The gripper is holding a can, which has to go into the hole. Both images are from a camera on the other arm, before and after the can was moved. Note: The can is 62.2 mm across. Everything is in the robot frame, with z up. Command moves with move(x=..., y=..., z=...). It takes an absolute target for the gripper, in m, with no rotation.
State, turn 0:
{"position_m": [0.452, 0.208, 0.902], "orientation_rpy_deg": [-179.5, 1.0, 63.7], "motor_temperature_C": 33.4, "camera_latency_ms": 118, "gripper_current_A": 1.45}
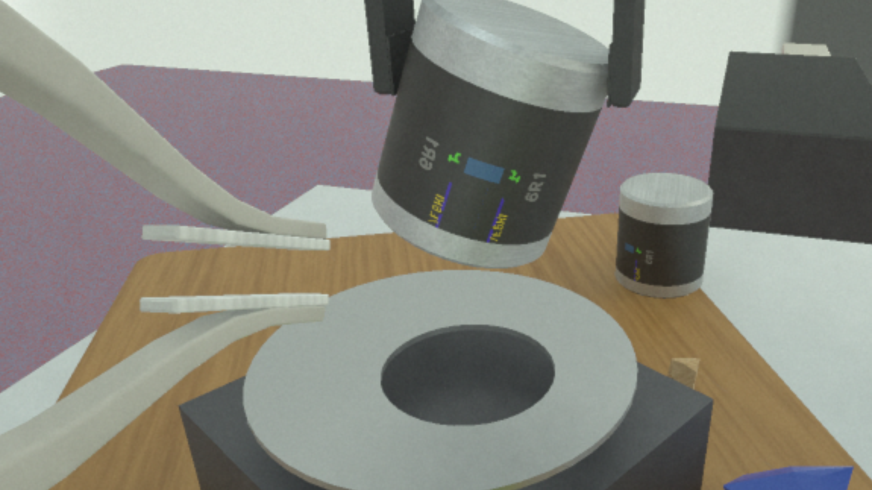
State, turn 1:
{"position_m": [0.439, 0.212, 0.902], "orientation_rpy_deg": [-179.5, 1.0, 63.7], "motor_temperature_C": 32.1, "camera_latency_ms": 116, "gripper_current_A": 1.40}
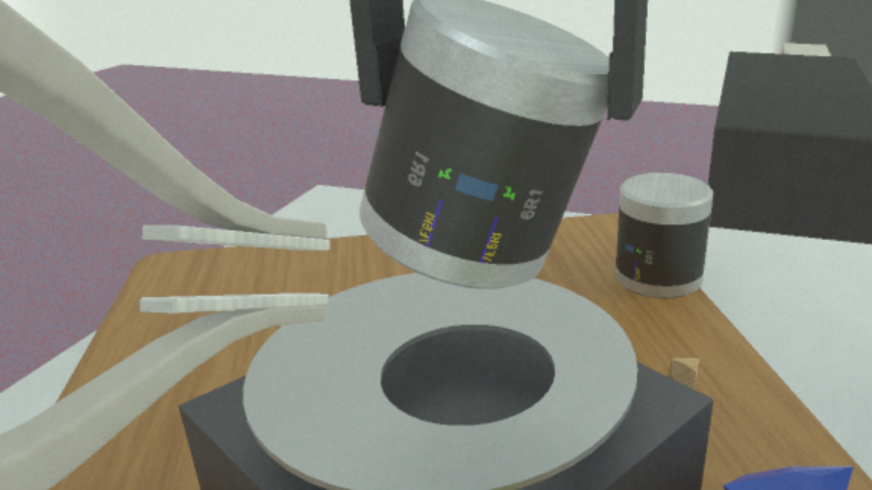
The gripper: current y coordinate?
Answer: 0.212

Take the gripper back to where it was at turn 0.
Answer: move(x=0.452, y=0.208, z=0.902)

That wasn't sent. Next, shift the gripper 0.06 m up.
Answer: move(x=0.439, y=0.212, z=0.962)
